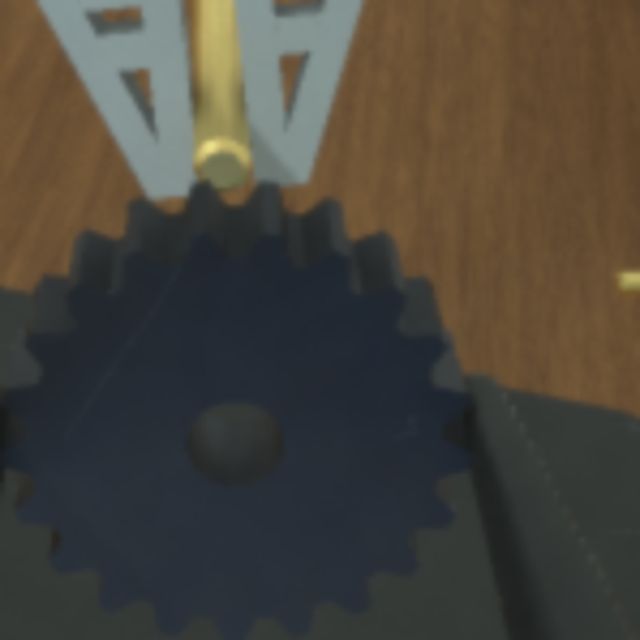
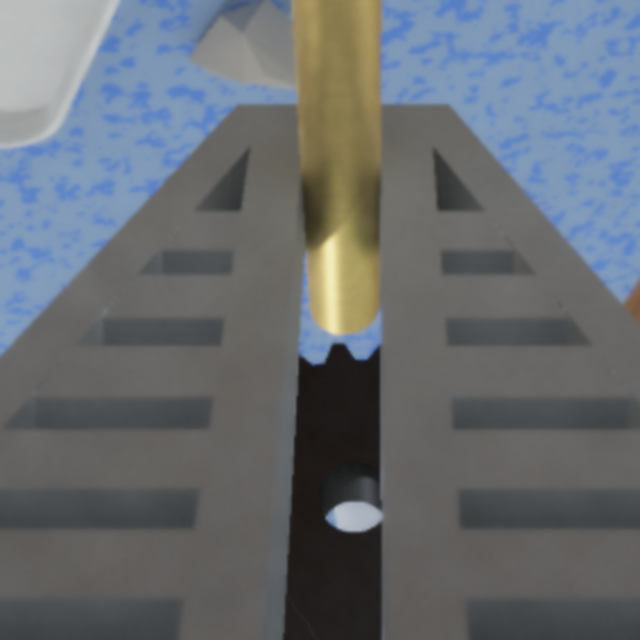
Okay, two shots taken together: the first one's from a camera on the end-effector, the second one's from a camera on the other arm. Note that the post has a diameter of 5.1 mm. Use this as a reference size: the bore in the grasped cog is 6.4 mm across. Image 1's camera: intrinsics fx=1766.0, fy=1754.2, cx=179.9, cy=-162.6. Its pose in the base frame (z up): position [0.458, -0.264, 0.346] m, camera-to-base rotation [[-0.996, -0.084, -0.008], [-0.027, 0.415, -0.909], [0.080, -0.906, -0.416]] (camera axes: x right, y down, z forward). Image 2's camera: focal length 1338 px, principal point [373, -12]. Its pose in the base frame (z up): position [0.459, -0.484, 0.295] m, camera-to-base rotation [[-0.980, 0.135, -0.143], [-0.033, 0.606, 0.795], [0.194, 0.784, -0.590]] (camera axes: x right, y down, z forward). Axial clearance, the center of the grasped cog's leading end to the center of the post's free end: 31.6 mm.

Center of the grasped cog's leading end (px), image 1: [233, 380]
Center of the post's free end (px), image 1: [222, 169]
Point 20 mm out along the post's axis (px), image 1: [224, 283]
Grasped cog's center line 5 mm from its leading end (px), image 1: [234, 421]
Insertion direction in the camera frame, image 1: [0.01, -0.26, 0.97]
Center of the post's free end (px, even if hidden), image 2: [344, 309]
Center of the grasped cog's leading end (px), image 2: [354, 496]
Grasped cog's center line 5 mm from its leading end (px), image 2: [354, 521]
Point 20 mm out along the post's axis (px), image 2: [348, 445]
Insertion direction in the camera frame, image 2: [0.00, -0.73, -0.69]
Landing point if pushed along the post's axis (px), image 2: [350, 294]
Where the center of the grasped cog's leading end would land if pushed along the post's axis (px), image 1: [228, 181]
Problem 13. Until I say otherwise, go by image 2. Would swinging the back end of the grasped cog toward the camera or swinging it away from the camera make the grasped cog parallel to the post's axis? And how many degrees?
0°
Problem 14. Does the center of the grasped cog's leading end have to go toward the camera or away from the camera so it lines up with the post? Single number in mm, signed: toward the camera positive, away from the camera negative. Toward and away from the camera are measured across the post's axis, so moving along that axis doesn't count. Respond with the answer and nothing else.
1.3
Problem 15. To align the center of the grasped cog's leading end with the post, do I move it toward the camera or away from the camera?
Toward
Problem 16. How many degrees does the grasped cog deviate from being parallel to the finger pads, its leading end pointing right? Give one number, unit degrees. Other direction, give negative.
0
